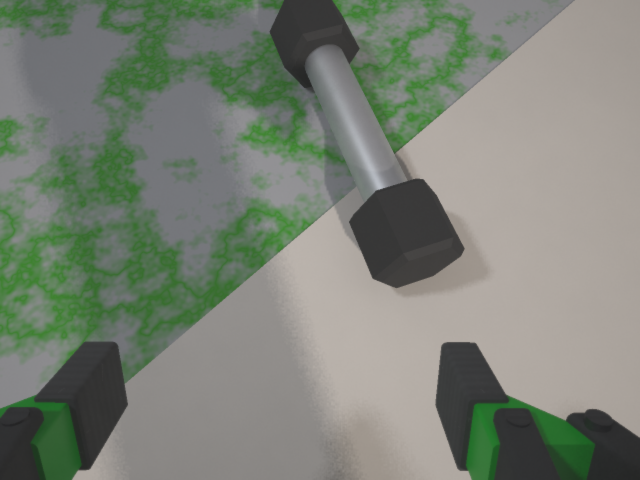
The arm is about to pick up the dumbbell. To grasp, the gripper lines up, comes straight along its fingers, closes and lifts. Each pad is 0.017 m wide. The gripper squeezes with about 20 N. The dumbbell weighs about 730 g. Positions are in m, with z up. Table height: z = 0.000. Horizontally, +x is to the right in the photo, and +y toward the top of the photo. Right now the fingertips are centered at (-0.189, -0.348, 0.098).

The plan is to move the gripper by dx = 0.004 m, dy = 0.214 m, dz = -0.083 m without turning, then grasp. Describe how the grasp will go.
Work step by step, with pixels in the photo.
Open fingertips: (246, 38) and (375, 38)
Their height above the table: 0.015 m
Way in: clear.
The fingers overlap it by 0.035 m from their tips.
Width at the pads: 0.053 m
Once gripped, the pads press on it head-on.
Weight: about 730 g
Center of mass: (354, 126)
That's more twist than the pads can resist.
Answer: It swings in the fingers, since they grip too far from its center of mass.

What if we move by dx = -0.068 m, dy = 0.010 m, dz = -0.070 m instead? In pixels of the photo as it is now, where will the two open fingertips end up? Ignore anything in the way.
(24, 377) and (222, 378)

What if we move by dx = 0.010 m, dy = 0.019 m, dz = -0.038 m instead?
(206, 337) and (436, 338)

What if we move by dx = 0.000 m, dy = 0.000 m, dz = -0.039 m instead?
(169, 394) and (410, 394)

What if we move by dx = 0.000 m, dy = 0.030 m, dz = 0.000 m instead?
(143, 262) and (425, 263)
